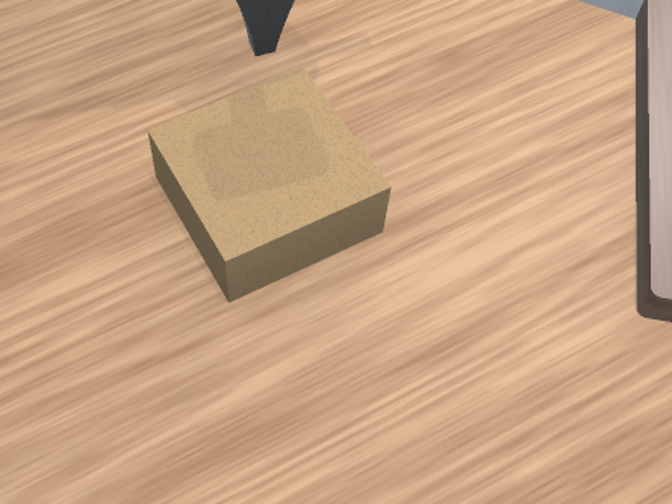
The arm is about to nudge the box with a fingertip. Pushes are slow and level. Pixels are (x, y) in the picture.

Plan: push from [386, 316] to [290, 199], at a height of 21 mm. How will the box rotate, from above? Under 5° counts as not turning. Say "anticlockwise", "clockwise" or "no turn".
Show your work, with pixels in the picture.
In the picture, it goes mostly up.
The center of mass is at [266, 181]. Projected to the push's height, it's at [266, 173].
The push's line passes through the center of mass.
Pushing up, through the center of mass, slides it with almost no turn.
Answer: no turn
